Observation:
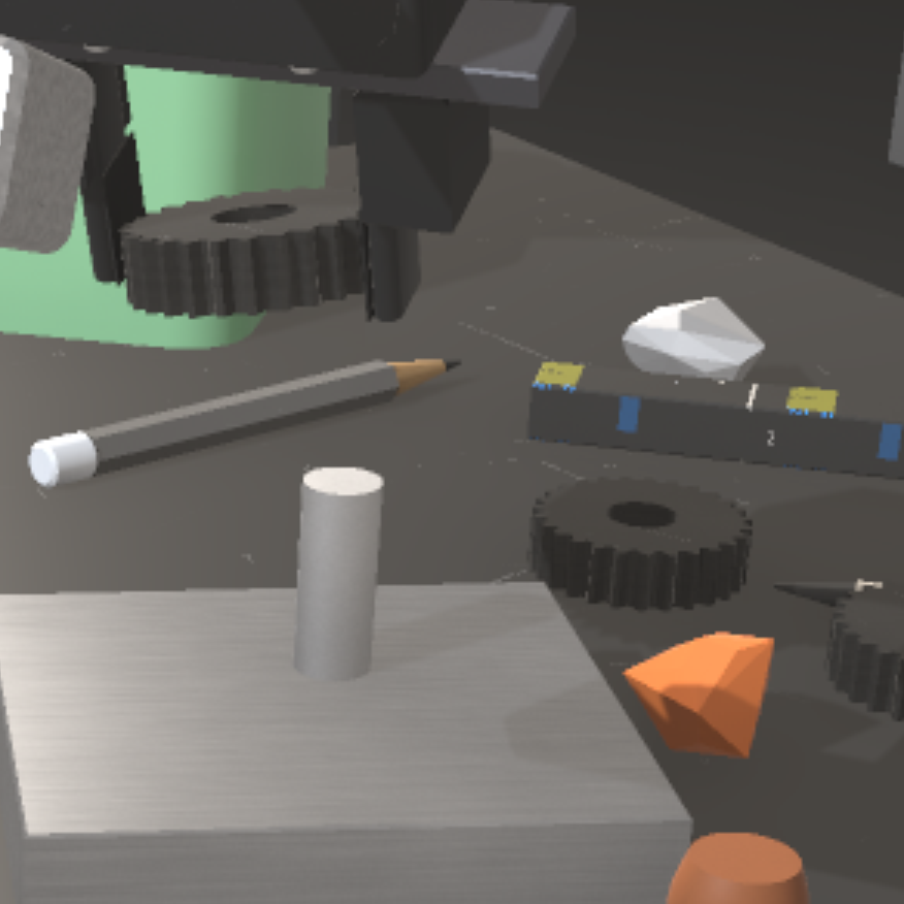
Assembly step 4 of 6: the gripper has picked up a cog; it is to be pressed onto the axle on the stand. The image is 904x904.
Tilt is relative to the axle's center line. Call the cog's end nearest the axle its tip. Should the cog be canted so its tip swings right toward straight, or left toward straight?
Left
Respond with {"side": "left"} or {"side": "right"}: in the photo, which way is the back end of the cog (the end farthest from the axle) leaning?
{"side": "left"}
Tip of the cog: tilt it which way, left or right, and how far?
8° to the left
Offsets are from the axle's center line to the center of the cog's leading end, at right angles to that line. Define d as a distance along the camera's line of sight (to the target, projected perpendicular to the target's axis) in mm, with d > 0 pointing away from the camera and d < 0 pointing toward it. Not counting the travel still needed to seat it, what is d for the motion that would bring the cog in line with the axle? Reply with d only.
-4
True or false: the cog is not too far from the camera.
False
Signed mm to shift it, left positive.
-16 mm
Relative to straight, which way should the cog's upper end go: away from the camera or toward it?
Its upper end should go toward the camera.
